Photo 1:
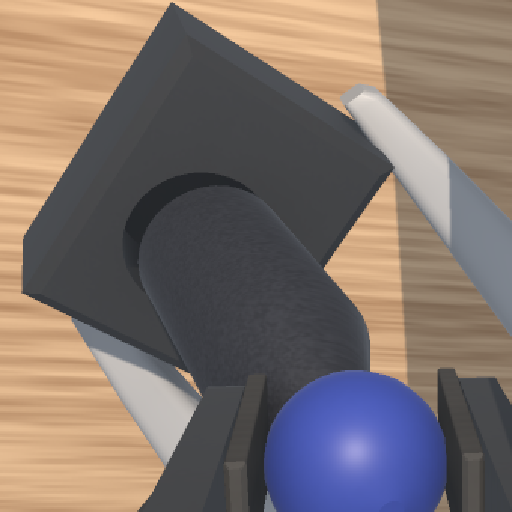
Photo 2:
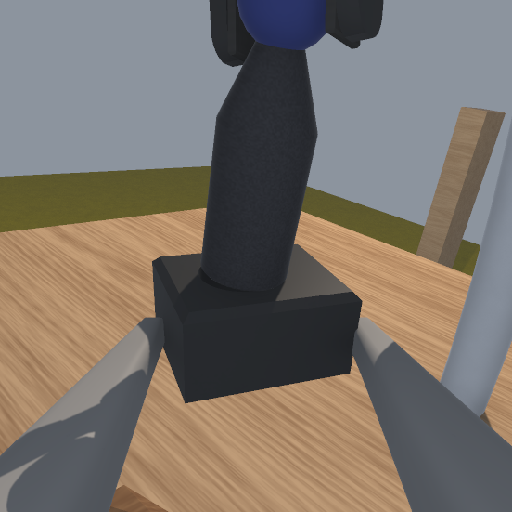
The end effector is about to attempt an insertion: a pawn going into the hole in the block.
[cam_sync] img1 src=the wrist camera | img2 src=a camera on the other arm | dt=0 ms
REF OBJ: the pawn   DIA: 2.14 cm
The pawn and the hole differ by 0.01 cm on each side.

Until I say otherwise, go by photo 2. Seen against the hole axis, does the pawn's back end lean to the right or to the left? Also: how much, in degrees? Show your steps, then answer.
Leading end at (243,269)
50 mm back along its center line: (281,38)
If it were straight, that would be at (252,34)
The difference has a component of 28.3 px to the right
At about 5.17 px/mm, that's 28.3 / 5.17 = 5.5 mm
Its back end leans asin(5.5 / 50) = 6° that way, so its leading end points to the left
So: 6° right
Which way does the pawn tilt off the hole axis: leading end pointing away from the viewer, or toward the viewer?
Away
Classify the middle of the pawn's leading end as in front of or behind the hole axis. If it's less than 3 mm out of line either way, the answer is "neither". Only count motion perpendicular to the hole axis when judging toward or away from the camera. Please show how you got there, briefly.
Photo 2: leading end at (243,269), hole at (241,272)
Photo 1: leading end at (212,255), hole at (200,244)
Let g be the gap along the axis, d the offset away from photo 2's camera, and s the offset to the right in photo 2
s ≈ 0.5 mm
In photo 2 it looks 0.8 mm out along the axis: 0.91 g + 0.41 d = 0.8
In photo 1 it looks 2.0 mm out along the axis: 0.4 g - 0.85 d - 0.35 s = 2.0
Solving: g = 1.7 mm, d = -1.8 mm
So: neither
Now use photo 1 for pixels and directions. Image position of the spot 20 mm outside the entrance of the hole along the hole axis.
(218,303)
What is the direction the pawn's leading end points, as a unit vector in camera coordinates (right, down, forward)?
[-0.41, -0.43, 0.81]
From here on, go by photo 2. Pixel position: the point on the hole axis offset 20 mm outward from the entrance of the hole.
(244,193)
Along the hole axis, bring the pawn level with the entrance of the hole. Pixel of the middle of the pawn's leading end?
(243,275)
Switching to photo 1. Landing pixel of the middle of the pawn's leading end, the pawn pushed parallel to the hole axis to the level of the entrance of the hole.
(211,250)
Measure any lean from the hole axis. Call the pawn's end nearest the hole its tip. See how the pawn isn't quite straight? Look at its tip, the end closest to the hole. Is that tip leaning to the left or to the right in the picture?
Left
